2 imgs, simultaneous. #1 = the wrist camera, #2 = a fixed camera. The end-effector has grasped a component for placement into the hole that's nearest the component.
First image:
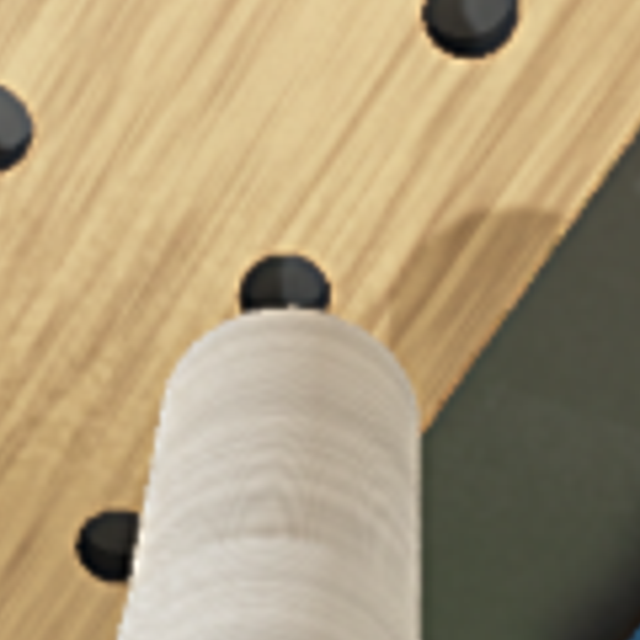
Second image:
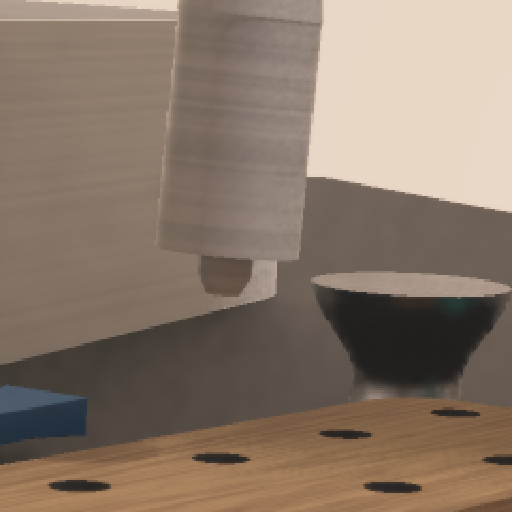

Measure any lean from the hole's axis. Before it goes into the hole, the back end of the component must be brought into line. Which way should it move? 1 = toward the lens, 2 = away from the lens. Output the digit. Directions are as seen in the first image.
1
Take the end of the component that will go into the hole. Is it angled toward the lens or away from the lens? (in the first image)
Toward the lens
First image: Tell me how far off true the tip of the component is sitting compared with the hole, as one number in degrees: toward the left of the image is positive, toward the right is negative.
-3°
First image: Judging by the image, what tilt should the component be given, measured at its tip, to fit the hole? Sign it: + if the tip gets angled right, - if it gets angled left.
-3°
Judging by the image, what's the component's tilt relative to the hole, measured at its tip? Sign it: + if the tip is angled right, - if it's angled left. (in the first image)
3°
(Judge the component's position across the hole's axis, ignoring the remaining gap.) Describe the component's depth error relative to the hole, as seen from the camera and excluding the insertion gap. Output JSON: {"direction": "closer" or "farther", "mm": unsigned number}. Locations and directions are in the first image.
{"direction": "closer", "mm": 2}
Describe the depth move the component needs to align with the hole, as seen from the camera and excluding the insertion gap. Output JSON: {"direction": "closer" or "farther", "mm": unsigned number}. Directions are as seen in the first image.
{"direction": "farther", "mm": 2}
